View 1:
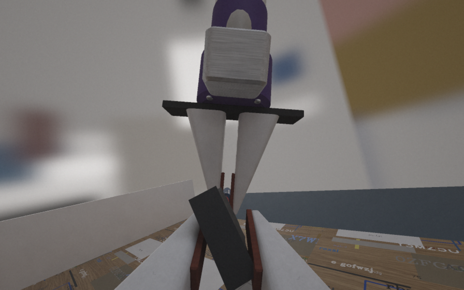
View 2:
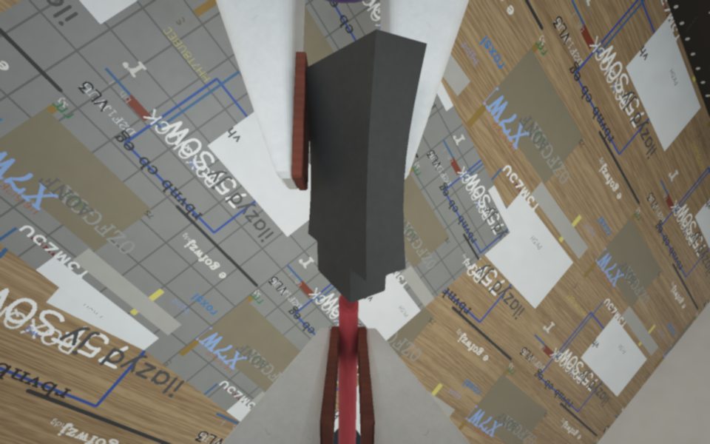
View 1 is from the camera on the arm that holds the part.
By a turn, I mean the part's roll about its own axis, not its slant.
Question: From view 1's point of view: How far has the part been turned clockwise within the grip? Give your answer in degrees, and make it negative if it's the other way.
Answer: -29
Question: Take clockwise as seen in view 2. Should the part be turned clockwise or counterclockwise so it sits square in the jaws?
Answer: clockwise
